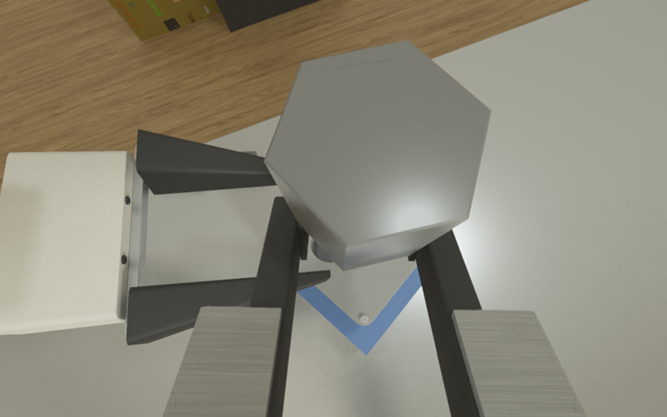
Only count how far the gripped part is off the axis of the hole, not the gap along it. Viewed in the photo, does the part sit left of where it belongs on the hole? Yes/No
No

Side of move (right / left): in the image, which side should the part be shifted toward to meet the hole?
Left

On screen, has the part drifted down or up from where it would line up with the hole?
Down

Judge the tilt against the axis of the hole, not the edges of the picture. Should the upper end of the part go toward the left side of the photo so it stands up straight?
Yes

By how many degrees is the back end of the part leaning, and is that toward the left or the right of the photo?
2.8°, toward the right.
